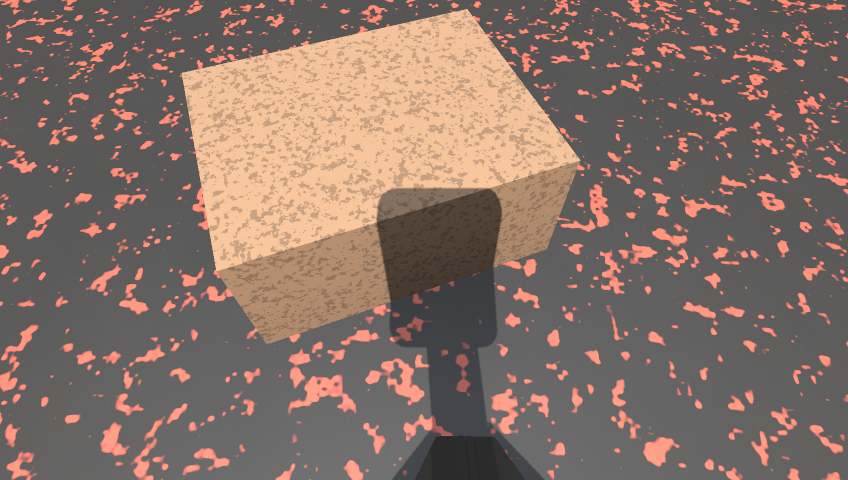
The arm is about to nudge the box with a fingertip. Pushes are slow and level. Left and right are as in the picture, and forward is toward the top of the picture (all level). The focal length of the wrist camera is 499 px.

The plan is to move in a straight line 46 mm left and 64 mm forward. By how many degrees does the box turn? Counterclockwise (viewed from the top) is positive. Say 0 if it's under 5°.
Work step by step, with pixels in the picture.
The push goes from [464, 442] to [313, 231].
In the picture, it goes mostly up.
The center of mass is at [373, 165]. Projected to the push's height, it's at [376, 191].
The push's line passes left of the center of mass.
Pushing up, left of the center of mass, turns it clockwise.
Answer: -26

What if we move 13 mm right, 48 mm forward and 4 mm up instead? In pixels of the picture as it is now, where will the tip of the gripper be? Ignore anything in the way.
[501, 267]

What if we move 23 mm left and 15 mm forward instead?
[375, 384]

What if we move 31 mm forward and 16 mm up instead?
[463, 301]
